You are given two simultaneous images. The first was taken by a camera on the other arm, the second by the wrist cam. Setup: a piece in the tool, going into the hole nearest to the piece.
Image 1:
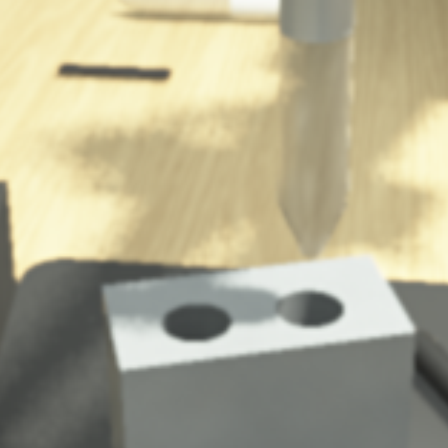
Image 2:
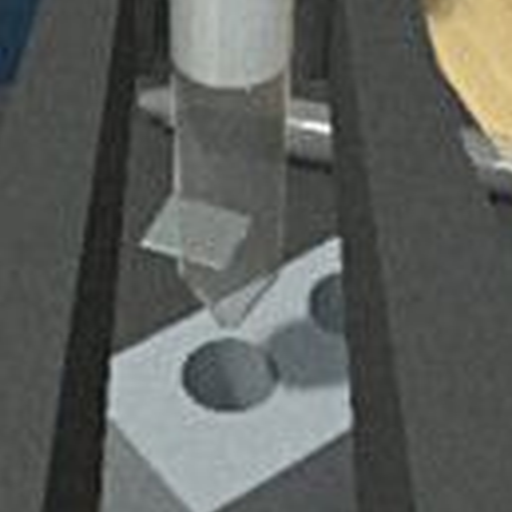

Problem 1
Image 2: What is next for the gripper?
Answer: It's lined up and straight, so push it straight in.
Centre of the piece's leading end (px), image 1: [311, 254]
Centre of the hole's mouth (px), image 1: [310, 308]
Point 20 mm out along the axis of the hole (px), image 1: [311, 230]
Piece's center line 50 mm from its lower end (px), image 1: [315, 39]
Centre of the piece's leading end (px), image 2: [229, 320]
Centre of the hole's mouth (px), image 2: [229, 374]
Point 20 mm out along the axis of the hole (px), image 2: [229, 293]
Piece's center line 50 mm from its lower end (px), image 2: [230, 63]
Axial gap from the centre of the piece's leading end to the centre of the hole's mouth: 13.9 mm
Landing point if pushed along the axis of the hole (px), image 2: [229, 375]
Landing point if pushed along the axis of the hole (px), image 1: [310, 308]
